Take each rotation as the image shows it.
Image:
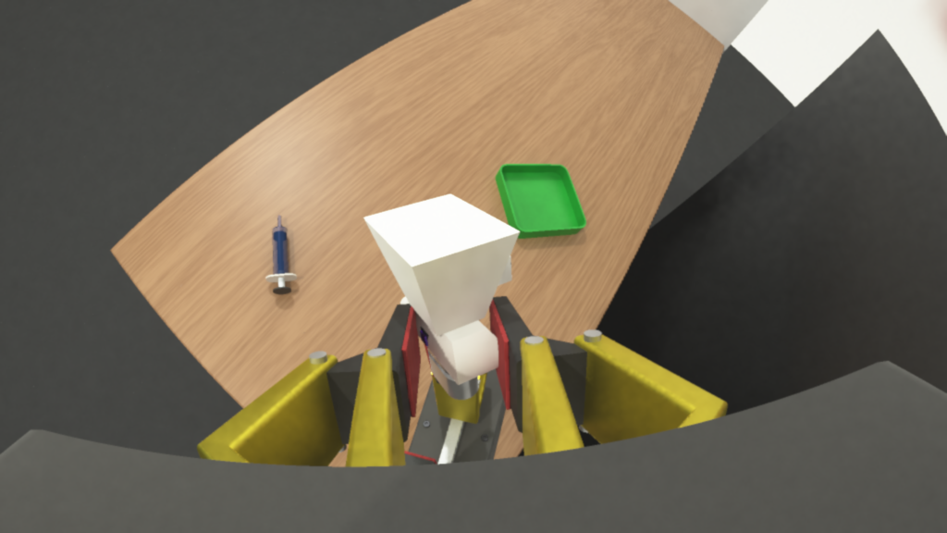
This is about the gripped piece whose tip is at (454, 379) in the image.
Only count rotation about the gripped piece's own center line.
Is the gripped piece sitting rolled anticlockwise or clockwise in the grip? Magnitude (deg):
25 degrees anticlockwise
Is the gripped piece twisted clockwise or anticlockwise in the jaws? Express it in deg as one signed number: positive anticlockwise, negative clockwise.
25
